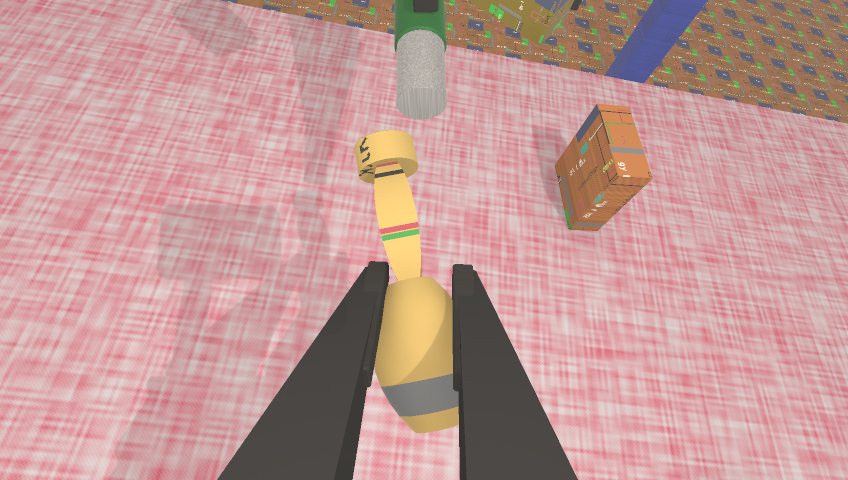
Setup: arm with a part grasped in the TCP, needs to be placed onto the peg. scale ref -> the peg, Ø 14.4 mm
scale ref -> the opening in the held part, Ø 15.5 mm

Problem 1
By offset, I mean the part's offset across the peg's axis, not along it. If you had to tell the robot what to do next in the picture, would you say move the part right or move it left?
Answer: I'd say move it right.
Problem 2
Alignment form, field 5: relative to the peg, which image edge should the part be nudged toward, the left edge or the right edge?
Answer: Right edge
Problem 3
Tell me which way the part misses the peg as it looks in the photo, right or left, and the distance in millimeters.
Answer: Left, 11.4 millimeters
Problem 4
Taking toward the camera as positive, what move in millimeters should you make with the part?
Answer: 16.4 mm
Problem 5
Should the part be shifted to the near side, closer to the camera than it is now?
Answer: Yes
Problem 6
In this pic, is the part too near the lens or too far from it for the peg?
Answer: Too far
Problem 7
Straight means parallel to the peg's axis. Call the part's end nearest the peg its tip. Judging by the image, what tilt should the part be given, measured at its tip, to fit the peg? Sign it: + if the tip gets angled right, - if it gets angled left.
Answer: 10°
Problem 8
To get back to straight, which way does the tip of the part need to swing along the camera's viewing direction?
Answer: Away from the camera
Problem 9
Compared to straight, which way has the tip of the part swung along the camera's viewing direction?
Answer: Toward the camera
